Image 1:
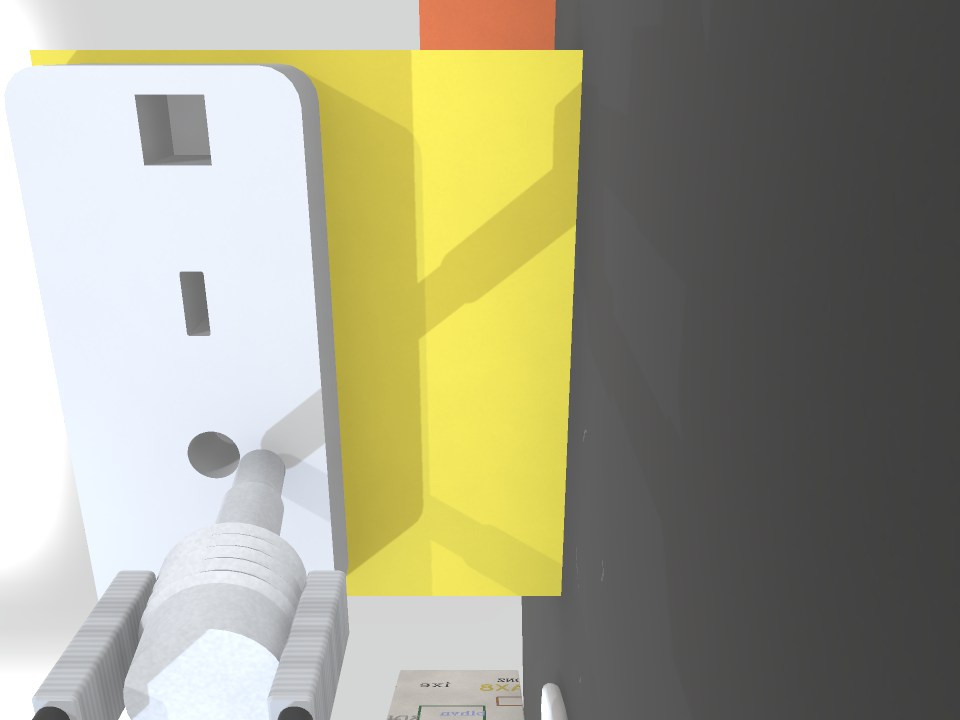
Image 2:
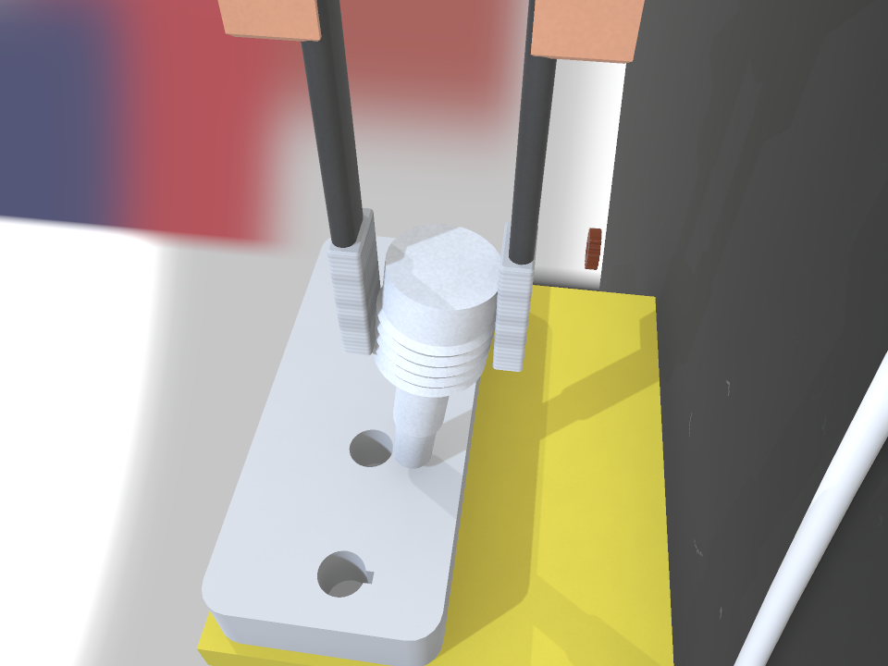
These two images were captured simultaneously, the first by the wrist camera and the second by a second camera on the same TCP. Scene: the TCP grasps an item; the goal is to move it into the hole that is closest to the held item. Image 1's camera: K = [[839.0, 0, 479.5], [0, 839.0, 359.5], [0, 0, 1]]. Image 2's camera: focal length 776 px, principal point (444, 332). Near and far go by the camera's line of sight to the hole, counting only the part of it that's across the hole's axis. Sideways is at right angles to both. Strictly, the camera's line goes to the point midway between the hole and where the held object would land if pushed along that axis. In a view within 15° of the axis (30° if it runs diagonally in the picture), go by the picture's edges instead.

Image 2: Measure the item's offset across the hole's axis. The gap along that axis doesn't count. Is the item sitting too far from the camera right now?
No

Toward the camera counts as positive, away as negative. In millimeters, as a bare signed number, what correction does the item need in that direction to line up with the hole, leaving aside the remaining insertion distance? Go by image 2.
-5

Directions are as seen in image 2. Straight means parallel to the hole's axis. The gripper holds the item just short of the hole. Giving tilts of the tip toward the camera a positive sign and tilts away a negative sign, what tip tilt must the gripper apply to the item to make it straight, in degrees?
+2.1°

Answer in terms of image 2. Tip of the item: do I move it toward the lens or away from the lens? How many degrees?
Toward the lens, 2.1°

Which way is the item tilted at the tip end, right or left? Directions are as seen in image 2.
Left

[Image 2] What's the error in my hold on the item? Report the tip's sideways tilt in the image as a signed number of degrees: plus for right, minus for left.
-7.1°

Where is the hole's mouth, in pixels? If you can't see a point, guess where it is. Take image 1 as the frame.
(213, 455)

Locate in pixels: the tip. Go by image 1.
(261, 469)

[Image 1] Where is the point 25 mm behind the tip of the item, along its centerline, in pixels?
(248, 524)

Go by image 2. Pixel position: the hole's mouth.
(371, 448)

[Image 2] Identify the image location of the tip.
(412, 452)

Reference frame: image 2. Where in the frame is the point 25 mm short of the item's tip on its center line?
(420, 401)

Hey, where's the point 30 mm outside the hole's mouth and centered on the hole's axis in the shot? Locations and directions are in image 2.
(362, 384)

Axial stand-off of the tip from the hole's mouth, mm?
4 mm

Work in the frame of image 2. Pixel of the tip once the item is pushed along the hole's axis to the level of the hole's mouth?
(412, 458)

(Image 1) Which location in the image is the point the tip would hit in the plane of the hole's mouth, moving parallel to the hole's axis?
(265, 462)
